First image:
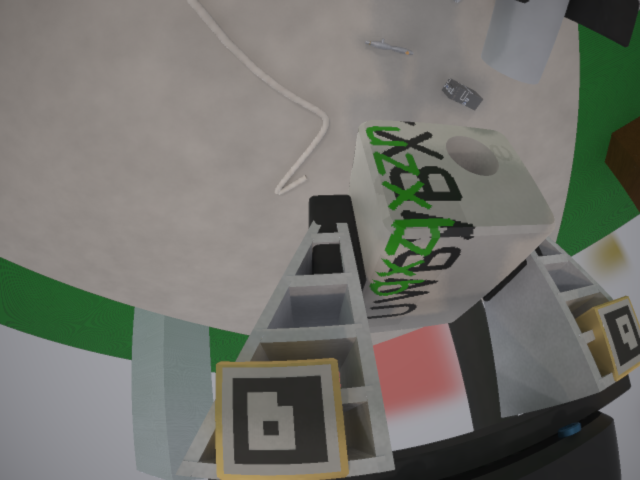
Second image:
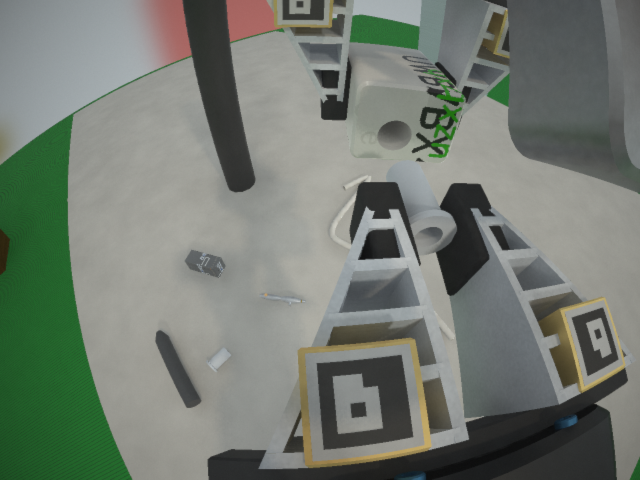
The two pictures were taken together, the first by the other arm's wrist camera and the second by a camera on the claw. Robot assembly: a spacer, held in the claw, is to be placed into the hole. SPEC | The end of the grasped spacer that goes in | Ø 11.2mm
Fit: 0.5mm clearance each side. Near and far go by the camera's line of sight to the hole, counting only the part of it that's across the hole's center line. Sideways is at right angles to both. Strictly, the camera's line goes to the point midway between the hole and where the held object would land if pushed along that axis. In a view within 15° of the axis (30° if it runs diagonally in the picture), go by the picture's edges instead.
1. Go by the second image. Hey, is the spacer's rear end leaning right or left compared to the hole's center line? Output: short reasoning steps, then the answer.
Tip at (404, 175)
20 mm back along its center line: (424, 225)
If it were straight, that would be at (420, 225)
The difference has a component of 3.6 px right
At about 3.9 px/mm, that's 3.6 / 3.9 = 0.9 mm
Its rear end leans asin(0.9 / 20) = 3° that way, so its tip points left
Final answer: right
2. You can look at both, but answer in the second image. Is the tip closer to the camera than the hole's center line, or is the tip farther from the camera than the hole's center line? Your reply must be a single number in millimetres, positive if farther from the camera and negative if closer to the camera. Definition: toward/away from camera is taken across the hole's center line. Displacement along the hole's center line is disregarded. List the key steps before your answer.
The second image: tip at (404, 175), hole at (394, 135)
The first image: tip at (510, 67), hole at (473, 154)
Let g be the gap along the axis, d the offset away from the second image's camera, and s the offset to the right in the second image
s ≈ -1.5 mm
In the second image it looks 11.9 mm out along the axis: 0.56 g + 0.83 d + 0.01 s = 11.9
In the first image it looks 17.8 mm out along the axis: 0.84 g + 0.2 d - 0.5 s = 17.8
Solving: g = 20.1 mm, d = 0.8 mm
Final answer: 0.8
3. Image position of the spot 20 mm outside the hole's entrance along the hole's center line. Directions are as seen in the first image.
(511, 70)
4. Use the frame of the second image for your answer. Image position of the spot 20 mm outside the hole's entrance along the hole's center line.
(408, 171)
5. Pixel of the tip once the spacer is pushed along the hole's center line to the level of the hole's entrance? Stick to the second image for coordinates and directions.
(391, 139)
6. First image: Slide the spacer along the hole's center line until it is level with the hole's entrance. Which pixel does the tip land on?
(473, 150)
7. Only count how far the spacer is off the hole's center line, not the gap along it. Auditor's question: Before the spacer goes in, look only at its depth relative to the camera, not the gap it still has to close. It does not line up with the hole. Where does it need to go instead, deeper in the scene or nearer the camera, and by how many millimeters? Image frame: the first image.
Nearer the camera, 1.7 mm
